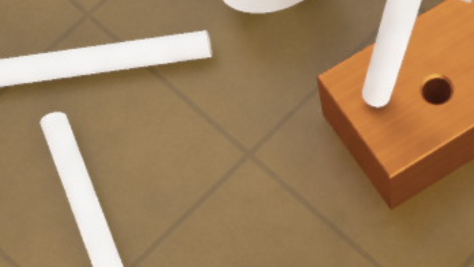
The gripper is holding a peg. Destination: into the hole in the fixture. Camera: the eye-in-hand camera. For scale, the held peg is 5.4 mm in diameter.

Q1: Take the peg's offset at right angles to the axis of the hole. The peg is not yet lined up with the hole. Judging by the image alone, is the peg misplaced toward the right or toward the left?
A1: Toward the left
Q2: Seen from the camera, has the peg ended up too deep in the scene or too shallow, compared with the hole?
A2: Too shallow
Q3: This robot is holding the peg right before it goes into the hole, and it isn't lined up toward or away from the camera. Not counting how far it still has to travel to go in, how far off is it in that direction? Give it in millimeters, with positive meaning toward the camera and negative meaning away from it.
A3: +2 mm
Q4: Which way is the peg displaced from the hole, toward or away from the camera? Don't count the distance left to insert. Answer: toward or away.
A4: toward
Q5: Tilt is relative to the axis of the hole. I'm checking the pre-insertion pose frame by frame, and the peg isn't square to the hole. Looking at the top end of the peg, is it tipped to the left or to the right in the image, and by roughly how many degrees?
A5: To the right, about 10°
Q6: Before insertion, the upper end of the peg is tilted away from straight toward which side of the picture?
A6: Right
